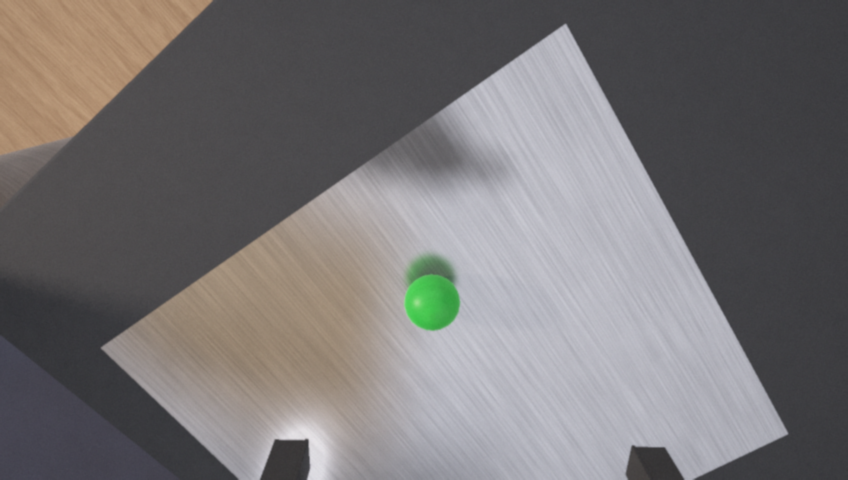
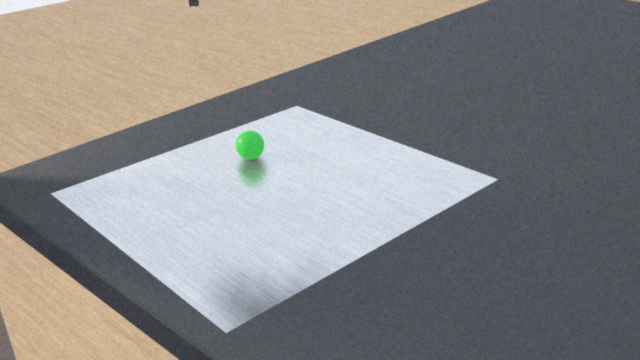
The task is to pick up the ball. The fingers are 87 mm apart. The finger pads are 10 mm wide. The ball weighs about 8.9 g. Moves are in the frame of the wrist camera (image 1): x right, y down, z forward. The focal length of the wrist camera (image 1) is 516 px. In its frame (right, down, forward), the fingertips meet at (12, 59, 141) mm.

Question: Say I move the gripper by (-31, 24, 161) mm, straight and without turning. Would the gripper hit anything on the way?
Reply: No

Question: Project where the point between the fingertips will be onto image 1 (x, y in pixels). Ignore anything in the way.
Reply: (392, 381)
